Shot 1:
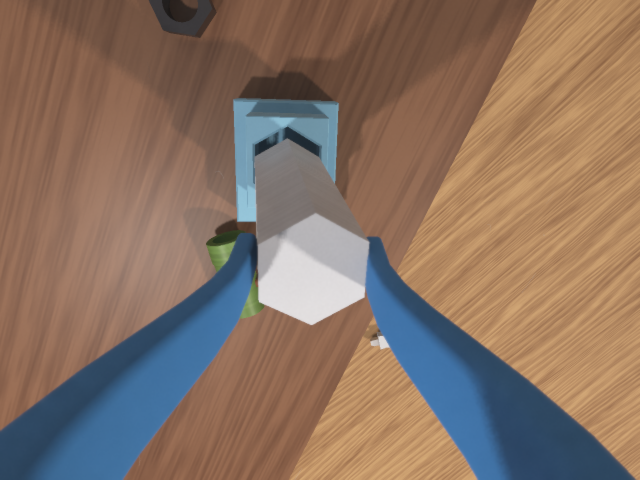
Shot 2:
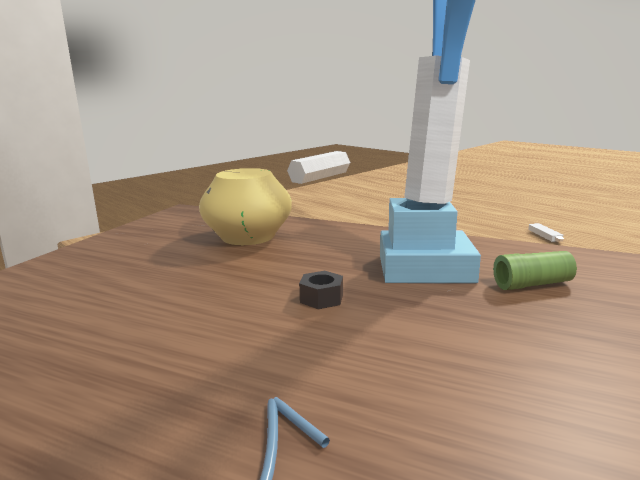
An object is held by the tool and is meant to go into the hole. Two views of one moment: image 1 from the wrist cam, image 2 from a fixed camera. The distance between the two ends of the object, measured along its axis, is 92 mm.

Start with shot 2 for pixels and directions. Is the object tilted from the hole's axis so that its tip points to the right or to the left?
Left
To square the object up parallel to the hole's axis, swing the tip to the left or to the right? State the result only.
Right
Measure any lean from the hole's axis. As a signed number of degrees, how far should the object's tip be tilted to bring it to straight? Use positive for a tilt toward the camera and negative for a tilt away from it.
-5°
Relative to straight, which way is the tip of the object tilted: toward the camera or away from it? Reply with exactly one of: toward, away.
toward
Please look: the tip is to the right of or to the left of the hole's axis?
Right
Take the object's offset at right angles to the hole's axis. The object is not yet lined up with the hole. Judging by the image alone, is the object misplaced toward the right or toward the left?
Toward the right
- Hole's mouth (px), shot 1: [287, 164]
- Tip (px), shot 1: [287, 175]
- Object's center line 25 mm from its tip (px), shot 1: [291, 192]
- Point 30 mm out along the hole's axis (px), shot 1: [286, 177]
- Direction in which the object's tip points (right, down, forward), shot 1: [-0.15, -0.40, 0.90]
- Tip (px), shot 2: [428, 199]
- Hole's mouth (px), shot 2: [421, 204]
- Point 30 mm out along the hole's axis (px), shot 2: [423, 160]
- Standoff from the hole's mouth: 3.4 mm
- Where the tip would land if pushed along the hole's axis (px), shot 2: [427, 204]
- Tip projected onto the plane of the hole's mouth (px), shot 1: [287, 173]
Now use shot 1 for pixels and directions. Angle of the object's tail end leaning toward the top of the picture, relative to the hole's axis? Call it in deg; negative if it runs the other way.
-5
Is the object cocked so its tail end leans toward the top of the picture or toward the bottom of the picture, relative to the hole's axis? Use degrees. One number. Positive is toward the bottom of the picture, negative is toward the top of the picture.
5
